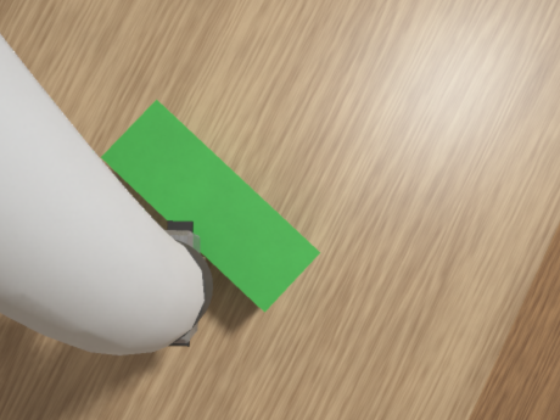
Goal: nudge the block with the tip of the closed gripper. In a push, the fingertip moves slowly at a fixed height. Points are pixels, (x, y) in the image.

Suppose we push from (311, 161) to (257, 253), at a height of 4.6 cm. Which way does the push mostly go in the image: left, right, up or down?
down

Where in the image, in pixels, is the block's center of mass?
(212, 208)

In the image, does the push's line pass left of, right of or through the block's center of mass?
Right of it

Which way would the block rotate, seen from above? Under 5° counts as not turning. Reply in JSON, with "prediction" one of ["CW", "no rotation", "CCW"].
{"prediction": "CW"}
